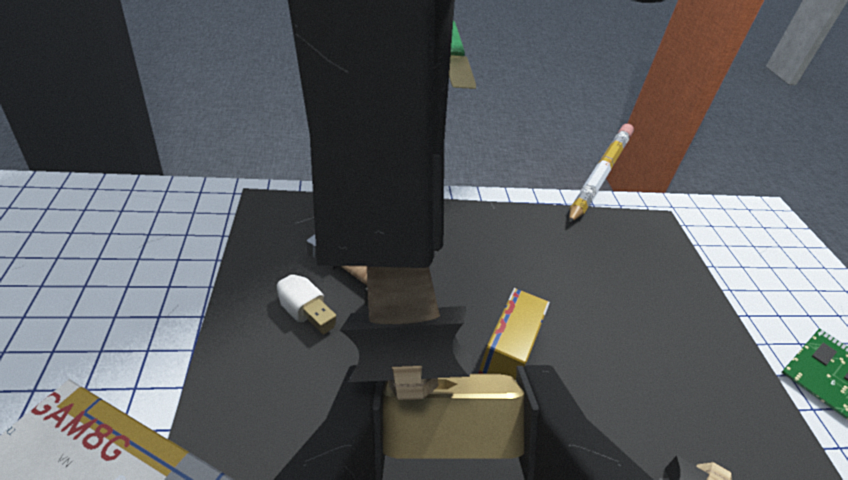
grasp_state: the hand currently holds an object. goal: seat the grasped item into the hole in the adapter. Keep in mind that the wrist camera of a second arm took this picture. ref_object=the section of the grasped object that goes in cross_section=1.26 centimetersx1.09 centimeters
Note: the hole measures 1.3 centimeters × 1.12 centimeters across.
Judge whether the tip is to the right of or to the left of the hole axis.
left
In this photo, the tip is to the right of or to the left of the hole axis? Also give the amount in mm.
left, 5.4 mm
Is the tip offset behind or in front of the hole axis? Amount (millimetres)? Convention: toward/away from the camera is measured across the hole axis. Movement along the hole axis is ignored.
in front, 11.1 mm
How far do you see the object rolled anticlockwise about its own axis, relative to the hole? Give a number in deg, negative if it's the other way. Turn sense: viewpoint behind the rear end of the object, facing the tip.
-8
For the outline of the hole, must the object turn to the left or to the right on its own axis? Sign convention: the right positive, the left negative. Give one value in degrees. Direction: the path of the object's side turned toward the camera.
8
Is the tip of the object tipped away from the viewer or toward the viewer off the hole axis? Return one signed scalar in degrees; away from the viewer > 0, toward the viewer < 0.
15
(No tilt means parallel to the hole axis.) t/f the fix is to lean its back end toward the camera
false
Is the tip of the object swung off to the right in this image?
Yes.
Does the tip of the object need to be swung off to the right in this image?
No.
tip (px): [413, 388]
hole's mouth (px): [434, 384]
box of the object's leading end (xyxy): [391, 377, 436, 399]
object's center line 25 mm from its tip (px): [401, 294]
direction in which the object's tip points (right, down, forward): [0.12, 0.96, 0.24]
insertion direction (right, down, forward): [0.00, 1.00, -0.01]
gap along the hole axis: 1.7 mm
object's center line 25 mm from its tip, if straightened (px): [414, 288]
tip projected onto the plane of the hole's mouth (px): [413, 395]
